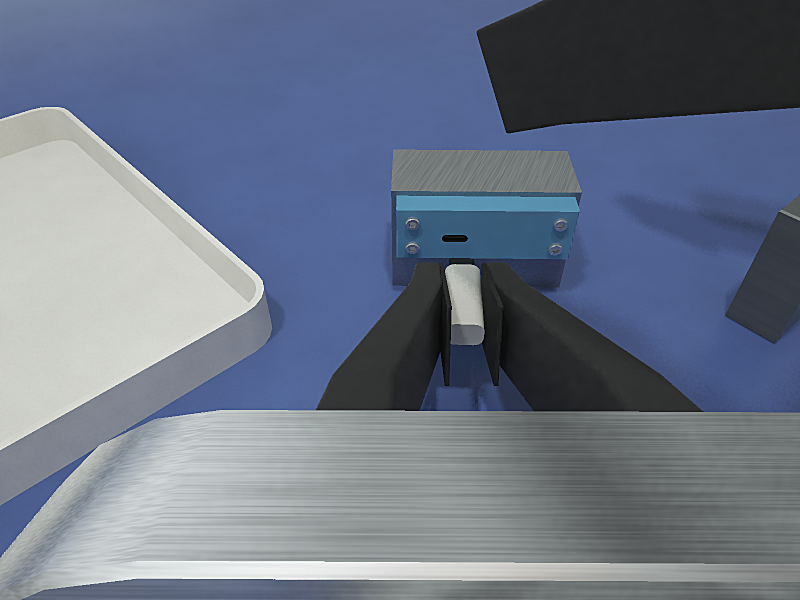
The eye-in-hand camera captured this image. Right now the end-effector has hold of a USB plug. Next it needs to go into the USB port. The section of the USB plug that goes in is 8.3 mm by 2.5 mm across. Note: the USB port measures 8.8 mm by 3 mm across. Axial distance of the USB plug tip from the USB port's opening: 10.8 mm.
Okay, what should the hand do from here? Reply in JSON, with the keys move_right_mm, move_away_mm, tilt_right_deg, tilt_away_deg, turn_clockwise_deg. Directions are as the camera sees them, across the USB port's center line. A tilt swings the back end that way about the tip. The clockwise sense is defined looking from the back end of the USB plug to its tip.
{"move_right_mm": -1.7, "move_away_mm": -0.9, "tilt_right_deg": 2, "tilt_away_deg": 3, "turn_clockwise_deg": 0}

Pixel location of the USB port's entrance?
(454, 238)

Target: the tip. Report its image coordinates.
(461, 260)

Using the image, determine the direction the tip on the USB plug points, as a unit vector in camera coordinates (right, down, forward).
[0.05, -0.66, 0.75]

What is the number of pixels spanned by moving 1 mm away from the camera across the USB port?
2.3

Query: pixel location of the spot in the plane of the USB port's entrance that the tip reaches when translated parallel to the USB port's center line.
(459, 240)
